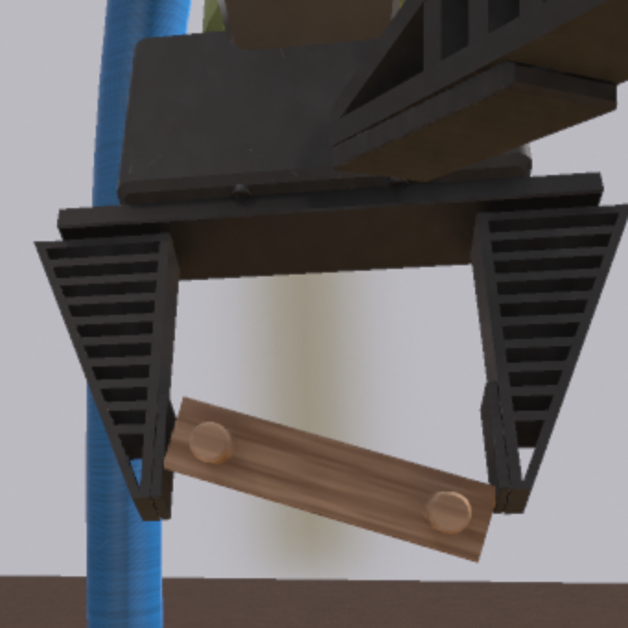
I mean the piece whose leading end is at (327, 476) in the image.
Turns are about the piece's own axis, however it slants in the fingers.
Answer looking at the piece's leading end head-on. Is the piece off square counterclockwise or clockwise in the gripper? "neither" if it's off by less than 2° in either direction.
Clockwise
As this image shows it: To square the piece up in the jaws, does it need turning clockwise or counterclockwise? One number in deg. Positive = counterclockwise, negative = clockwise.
+18
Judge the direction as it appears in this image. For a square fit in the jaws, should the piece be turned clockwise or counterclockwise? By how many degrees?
18° counterclockwise
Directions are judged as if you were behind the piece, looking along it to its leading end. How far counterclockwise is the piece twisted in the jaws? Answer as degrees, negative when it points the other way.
+18
